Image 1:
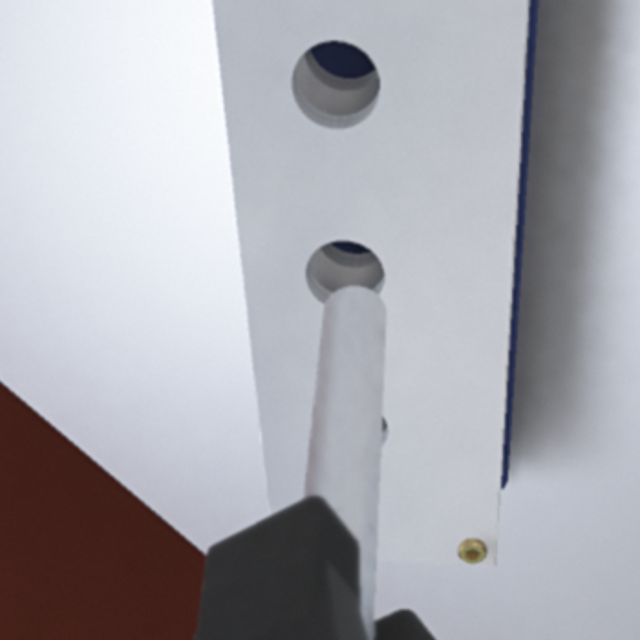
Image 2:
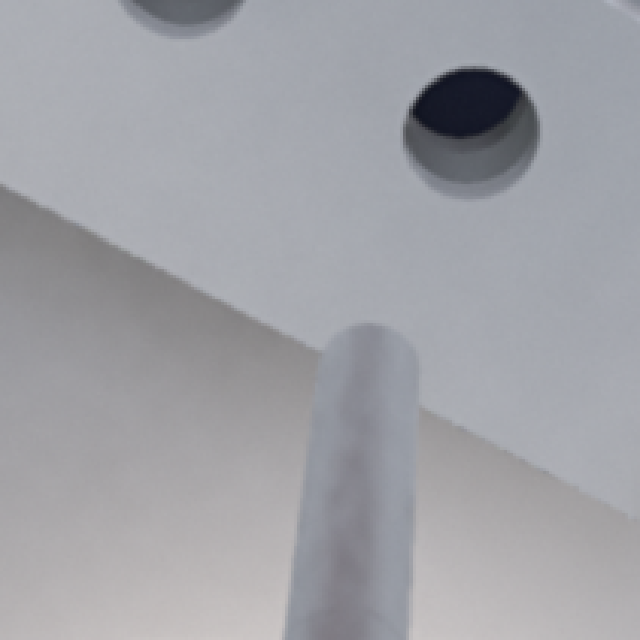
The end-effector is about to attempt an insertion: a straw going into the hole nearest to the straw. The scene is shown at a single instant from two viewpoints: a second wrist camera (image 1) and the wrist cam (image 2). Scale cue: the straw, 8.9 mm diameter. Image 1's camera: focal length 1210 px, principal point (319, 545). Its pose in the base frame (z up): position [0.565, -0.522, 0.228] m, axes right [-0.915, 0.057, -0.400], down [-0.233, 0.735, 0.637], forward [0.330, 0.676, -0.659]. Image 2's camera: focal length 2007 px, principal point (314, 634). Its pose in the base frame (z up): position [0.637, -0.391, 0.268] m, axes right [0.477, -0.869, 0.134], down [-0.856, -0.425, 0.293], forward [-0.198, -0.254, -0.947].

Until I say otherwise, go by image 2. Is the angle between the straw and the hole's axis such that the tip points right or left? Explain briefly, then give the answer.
Tip at (368, 369)
30 mm back along its center line: (354, 545)
If it were straight, that would be at (373, 534)
The difference has a component of 20.6 px left
At about 13.21 px/mm, that's 20.6 / 13.21 = 1.6 mm
Its tail end leans asin(1.6 / 30) = 3° that way, so its tip points right
Answer: right

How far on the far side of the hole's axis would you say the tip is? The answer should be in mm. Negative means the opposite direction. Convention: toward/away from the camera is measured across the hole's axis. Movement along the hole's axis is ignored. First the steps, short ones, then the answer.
Image 2: tip at (368, 369), hole at (471, 135)
Image 1: tip at (354, 313), hole at (335, 85)
Let g be the gap along the axis, d the offset away from image 2's camera, and s the offset to the right in image 2
s ≈ -12.3 mm
In image 2 it looks 18.1 mm out along the axis: 0.31 g + 0.95 d + 0.08 s = 18.1
In image 1 it looks 28.0 mm out along the axis: 0.39 g - 0.75 d - 0.54 s = 28.0
Solving: g = 57.4 mm, d = 1.4 mm
Answer: 1.4

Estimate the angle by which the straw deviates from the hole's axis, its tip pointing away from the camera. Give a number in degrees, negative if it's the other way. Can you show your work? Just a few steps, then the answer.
Tip at (368, 369)
30 mm back along its center line: (354, 545)
If it were straight, that would be at (373, 534)
The difference has a component of 8.8 px farther from the camera
At about 11.5 px/mm, that's 8.8 / 11.5 = 0.8 mm
Its tail end leans asin(0.8 / 30) = 2° that way, so its tip points closer to the camera
Answer: -2
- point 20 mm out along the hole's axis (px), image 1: (322, 136)
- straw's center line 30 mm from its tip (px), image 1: (344, 450)
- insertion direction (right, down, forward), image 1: [0.12, -0.68, 0.73]
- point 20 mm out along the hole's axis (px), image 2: (482, 196)
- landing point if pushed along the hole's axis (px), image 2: (362, 158)
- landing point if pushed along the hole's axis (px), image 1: (385, 137)

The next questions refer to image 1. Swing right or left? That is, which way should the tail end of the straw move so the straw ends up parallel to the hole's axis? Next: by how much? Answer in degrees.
left, 3 deg
